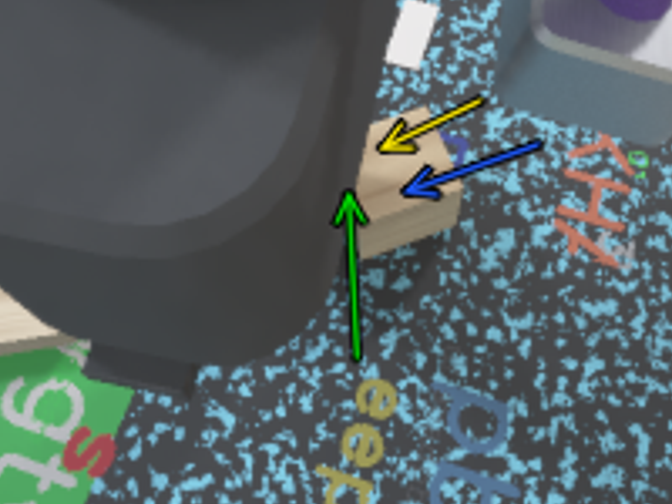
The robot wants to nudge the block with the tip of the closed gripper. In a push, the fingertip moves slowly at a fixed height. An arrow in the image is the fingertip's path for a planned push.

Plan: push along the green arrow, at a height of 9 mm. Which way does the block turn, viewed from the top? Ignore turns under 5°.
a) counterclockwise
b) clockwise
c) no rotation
b
